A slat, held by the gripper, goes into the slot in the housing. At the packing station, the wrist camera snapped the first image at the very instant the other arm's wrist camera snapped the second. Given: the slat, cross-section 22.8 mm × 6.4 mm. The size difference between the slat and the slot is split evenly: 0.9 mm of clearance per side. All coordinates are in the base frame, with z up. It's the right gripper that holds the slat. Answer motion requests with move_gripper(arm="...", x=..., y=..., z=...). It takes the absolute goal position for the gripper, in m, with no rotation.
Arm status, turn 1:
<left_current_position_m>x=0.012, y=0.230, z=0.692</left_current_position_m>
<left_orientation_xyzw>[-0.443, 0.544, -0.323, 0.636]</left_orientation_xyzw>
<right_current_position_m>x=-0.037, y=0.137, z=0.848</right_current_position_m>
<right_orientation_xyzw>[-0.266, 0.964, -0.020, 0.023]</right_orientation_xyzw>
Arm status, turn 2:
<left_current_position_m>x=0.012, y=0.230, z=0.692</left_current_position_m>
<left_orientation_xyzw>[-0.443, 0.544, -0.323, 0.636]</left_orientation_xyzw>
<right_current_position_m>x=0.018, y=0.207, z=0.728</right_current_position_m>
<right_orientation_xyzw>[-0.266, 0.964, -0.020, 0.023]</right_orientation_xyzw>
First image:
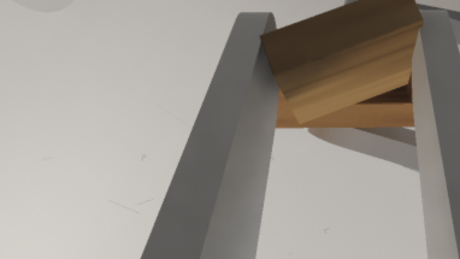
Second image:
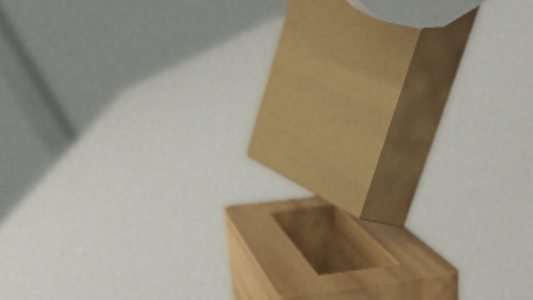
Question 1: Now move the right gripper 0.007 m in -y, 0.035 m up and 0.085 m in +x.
move_gripper(arm="right", x=0.103, y=0.200, z=0.763)
